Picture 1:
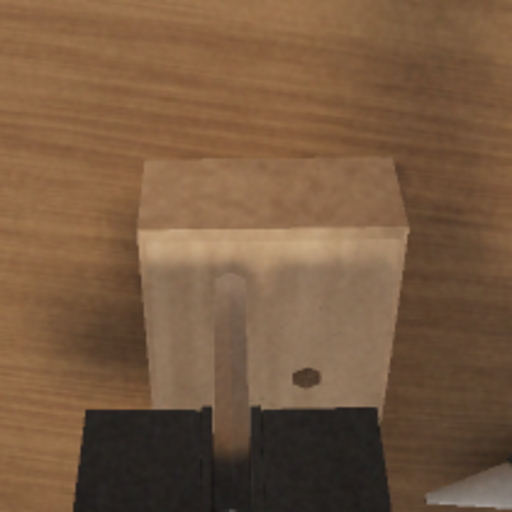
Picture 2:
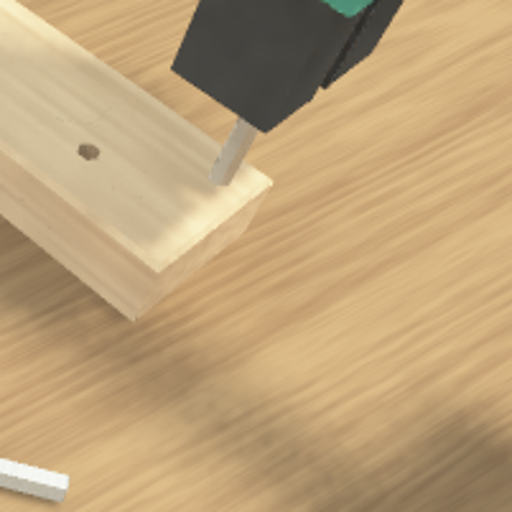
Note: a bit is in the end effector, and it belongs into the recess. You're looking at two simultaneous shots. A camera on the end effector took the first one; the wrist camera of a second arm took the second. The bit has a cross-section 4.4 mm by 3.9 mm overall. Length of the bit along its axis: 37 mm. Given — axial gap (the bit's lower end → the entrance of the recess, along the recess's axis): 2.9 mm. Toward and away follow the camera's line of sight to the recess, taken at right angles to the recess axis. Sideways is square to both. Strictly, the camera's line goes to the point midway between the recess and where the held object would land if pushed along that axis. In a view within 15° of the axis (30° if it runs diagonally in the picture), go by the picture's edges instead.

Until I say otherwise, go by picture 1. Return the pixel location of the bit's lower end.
(230, 283)
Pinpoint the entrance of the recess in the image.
(307, 378)
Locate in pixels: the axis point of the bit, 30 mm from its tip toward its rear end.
(231, 469)
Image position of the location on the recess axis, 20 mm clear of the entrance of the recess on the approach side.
(315, 488)
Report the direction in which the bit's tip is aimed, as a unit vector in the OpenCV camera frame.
[0.01, -0.56, 0.83]
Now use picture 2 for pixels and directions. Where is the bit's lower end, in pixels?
(219, 179)
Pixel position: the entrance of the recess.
(88, 151)
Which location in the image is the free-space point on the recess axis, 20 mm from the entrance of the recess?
(117, 75)
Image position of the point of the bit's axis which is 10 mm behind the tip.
(238, 142)
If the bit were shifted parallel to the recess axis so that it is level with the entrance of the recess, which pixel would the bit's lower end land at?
(213, 189)
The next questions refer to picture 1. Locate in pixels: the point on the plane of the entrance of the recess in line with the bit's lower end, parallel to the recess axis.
(230, 268)
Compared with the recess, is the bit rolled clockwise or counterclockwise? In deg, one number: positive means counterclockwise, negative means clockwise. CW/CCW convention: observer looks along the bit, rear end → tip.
0
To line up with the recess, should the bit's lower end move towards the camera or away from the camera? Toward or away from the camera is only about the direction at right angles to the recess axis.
away
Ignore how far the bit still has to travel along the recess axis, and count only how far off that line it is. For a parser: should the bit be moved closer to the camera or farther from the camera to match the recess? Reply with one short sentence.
It should be moved farther from the camera.
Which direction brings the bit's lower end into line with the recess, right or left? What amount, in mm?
right, 9.8 mm
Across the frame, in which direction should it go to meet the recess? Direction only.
right
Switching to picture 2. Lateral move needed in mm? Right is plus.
-24.2 mm
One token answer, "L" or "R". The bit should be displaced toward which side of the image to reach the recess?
L
